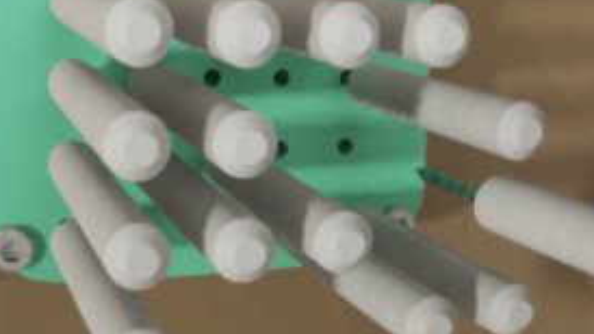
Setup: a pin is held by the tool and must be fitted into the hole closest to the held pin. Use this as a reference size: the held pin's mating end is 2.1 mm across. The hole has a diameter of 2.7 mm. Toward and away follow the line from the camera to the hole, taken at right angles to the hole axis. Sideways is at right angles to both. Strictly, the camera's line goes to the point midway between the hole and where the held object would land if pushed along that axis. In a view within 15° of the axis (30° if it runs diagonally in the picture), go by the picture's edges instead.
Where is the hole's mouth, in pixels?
(345, 146)

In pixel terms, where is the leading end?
(416, 170)

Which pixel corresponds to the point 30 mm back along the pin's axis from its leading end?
(546, 221)

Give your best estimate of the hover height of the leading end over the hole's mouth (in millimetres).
24 mm

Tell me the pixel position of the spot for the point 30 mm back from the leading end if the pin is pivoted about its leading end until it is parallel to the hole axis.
(546, 224)

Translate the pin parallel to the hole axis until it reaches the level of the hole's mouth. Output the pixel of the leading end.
(343, 137)

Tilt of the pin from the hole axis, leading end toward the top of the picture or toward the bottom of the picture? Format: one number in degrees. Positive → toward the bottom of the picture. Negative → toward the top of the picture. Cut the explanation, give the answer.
1

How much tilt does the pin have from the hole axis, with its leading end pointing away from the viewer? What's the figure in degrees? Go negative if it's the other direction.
0

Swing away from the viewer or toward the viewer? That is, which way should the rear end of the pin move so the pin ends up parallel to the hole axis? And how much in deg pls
0 deg

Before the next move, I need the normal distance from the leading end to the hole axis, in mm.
1 mm

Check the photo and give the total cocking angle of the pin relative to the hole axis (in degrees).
1 deg
